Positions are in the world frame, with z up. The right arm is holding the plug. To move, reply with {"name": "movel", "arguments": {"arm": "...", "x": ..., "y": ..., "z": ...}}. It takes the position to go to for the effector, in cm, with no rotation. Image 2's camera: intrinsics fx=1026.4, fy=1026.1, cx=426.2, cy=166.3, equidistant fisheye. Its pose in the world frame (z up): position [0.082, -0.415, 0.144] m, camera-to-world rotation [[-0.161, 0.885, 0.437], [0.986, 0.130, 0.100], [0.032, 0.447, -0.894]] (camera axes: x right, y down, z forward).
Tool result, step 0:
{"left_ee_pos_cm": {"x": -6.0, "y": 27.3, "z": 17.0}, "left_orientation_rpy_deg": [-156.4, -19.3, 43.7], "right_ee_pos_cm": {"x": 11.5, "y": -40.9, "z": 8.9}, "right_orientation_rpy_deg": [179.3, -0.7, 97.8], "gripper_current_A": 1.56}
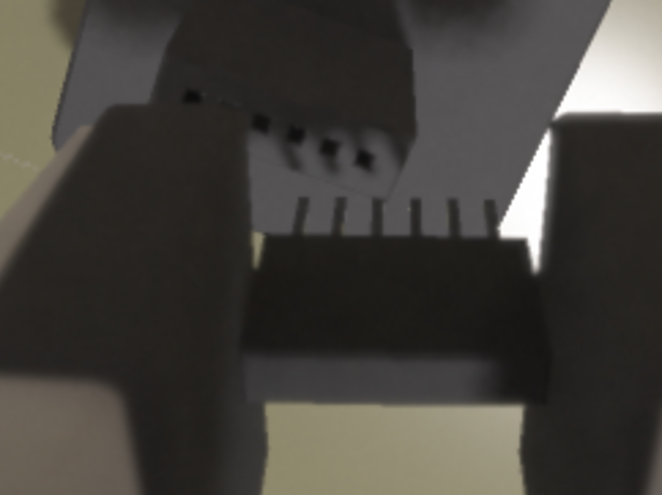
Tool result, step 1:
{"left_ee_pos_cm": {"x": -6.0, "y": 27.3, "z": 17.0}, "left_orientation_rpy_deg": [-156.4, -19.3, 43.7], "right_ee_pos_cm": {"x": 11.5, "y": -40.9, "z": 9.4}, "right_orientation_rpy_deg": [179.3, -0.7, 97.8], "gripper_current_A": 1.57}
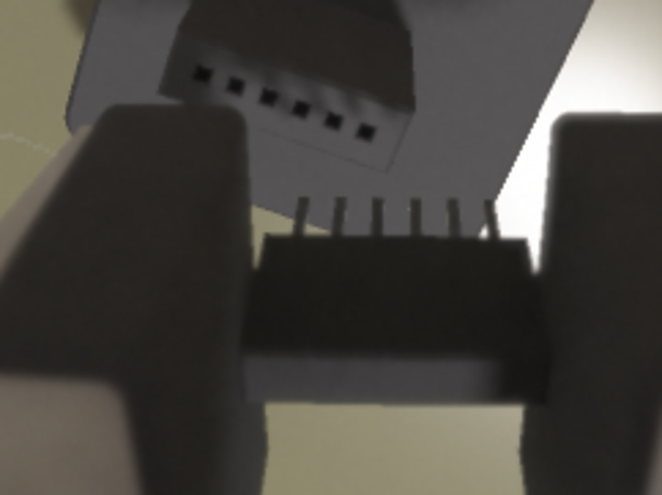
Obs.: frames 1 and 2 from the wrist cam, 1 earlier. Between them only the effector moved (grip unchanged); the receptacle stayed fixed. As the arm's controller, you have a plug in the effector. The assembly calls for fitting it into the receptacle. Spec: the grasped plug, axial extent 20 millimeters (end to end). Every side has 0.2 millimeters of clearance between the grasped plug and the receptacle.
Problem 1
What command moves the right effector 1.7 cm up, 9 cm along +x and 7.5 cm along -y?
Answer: {"name": "movel", "arguments": {"arm": "right", "x": 20.5, "y": -48.4, "z": 11.1}}
